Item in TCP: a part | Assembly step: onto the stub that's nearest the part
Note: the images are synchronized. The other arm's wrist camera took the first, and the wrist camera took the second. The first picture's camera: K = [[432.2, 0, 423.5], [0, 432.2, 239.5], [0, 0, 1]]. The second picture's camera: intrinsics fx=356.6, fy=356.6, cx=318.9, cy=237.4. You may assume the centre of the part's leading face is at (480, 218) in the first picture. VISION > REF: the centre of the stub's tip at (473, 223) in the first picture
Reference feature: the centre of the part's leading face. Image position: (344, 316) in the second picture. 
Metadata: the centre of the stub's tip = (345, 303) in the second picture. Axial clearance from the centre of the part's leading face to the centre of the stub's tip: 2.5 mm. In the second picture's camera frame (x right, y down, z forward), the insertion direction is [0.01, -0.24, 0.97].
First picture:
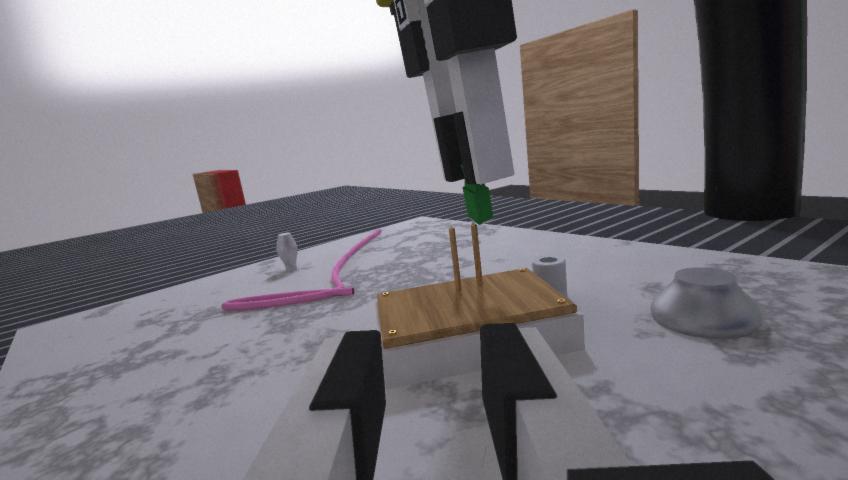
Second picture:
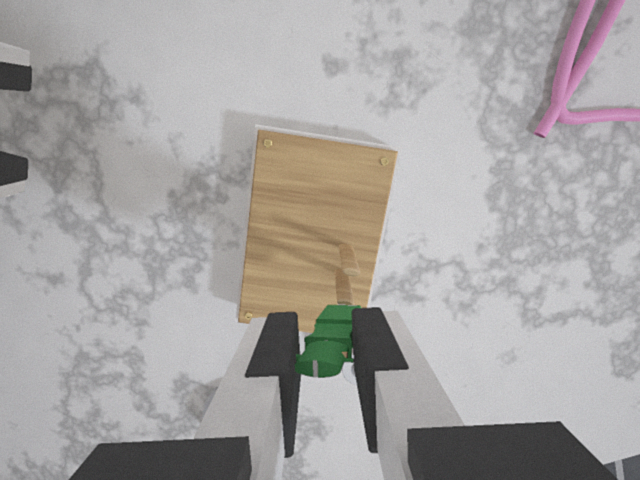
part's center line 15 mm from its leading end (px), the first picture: (476, 195)
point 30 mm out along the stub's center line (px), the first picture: (468, 172)
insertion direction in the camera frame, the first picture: [0.13, 0.96, 0.24]
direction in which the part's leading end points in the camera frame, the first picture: [0.22, 0.86, 0.47]
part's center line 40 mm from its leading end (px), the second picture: (322, 357)
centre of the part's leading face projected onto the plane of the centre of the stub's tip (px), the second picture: (343, 314)
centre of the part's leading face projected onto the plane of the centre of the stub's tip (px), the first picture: (481, 222)
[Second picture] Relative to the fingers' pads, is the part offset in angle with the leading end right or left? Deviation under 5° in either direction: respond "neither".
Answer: right
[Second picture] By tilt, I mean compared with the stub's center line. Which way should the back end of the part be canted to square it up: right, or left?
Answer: It should be canted right.
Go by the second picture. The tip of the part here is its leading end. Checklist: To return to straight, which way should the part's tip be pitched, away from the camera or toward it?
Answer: The tip should be pitched 11° toward the camera.
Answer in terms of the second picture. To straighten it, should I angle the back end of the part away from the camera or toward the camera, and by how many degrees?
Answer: Away from the camera, 11 degrees
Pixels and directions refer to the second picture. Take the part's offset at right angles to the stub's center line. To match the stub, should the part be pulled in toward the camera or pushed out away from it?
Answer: Pulled in
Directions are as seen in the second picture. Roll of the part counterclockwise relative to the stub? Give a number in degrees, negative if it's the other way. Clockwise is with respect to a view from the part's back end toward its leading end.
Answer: 12
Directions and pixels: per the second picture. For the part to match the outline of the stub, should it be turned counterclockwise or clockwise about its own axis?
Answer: clockwise
